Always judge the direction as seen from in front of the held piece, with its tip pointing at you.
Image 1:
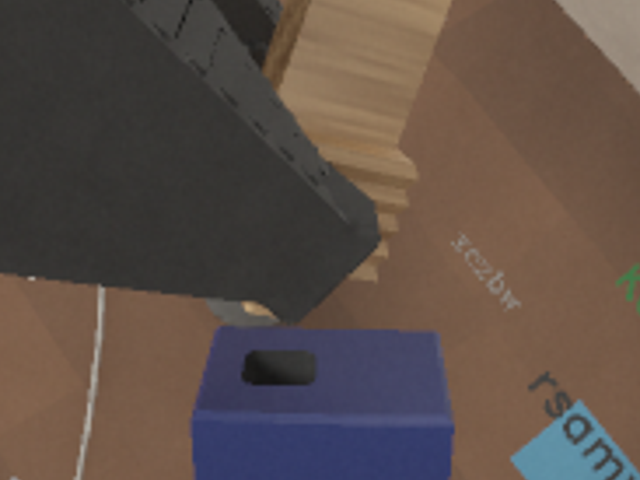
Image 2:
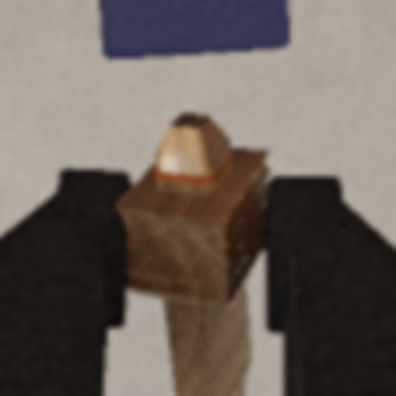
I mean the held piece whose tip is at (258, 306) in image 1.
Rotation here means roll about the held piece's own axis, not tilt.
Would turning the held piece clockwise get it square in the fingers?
No
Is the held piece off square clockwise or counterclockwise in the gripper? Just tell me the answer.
Clockwise
